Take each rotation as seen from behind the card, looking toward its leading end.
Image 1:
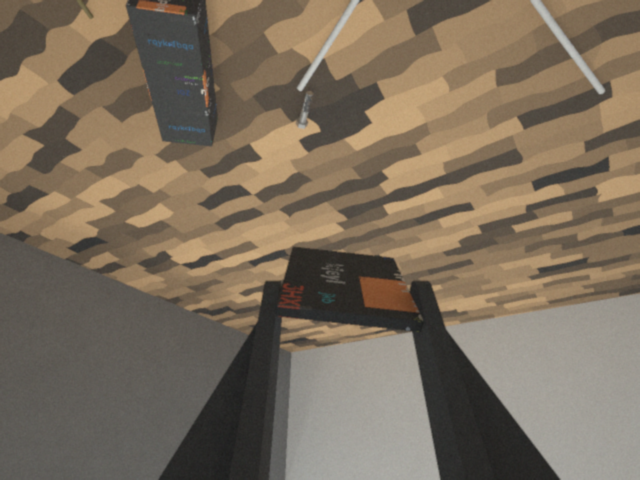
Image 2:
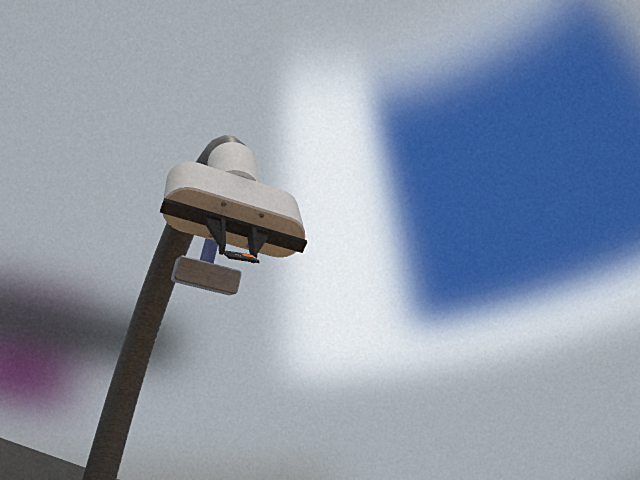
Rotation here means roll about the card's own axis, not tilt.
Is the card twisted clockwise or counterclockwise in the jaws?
Clockwise

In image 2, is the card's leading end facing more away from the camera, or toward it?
Toward

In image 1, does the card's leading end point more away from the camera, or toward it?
Away
